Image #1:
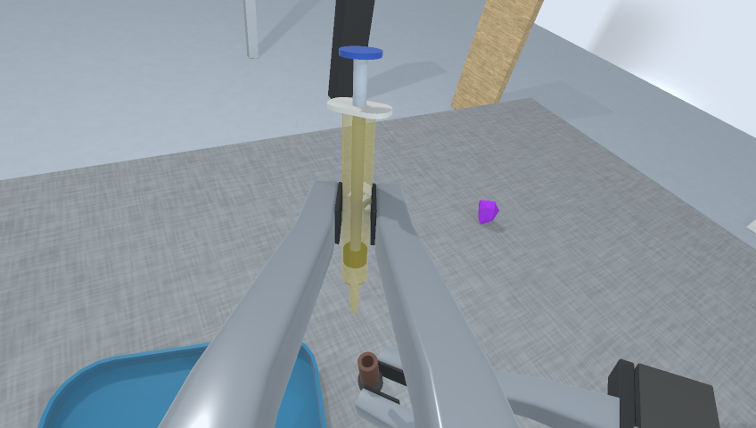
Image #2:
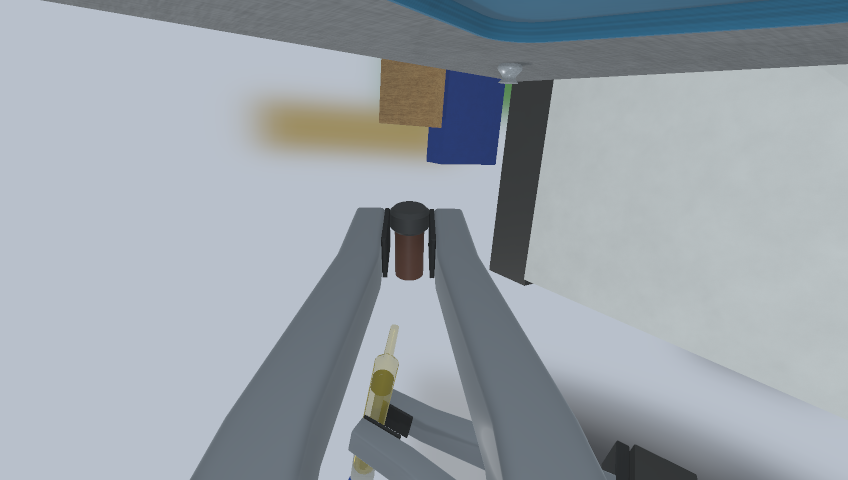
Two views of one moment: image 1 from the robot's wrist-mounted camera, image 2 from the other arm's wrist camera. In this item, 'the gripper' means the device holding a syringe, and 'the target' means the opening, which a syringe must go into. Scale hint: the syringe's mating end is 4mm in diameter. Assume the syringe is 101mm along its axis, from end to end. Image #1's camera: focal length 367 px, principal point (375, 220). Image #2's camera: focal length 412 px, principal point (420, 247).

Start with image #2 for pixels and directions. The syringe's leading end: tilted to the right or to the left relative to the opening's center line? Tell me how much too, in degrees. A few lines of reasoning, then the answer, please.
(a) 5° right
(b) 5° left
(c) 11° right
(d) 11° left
Leading end at (394, 326)
50 mm back along its center line: (375, 414)
If it were straight, that would be at (396, 413)
The difference has a component of 21.0 px to the left
At about 2.26 px/mm, that's 21.0 / 2.26 = 9.3 mm
Its rear end leans asin(9.3 / 50) = 11° that way, so its leading end points to the right
So: c
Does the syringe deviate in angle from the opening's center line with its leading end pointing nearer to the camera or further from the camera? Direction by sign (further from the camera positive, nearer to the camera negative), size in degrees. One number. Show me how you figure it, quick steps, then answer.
Leading end at (394, 326)
50 mm back along its center line: (375, 414)
If it were straight, that would be at (396, 413)
The difference has a component of 2.5 px nearer to the camera
At about 1.91 px/mm, that's 2.5 / 1.91 = 1.3 mm
Its rear end leans asin(1.3 / 50) = 1° that way, so its leading end points further from the camera
So: 1
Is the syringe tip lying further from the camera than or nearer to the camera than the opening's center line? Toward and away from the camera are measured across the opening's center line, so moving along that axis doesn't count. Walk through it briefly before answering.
Image #2: leading end at (394, 326), opening at (409, 272)
Image #1: leading end at (353, 309), opening at (367, 361)
Let g be the gap along the axis, d the offset away from image #2's camera, and s the offset to the right in image #2
s ≈ -5.2 mm
In image #2 it looks 21.0 mm out along the axis: 0.84 g - 0.55 d - 0.01 s = 21.0
In image #1 it looks 21.1 mm out along the axis: 0.46 g + 0.53 d - 0.71 s = 21.1
Solving: g = 29.6 mm, d = 7.1 mm
So: Further
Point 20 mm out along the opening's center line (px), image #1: (364, 338)
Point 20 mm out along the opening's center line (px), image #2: (408, 319)
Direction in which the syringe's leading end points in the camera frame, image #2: [0.20, -0.87, -0.46]
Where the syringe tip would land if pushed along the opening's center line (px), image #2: (393, 261)
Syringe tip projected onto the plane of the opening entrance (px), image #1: (359, 345)
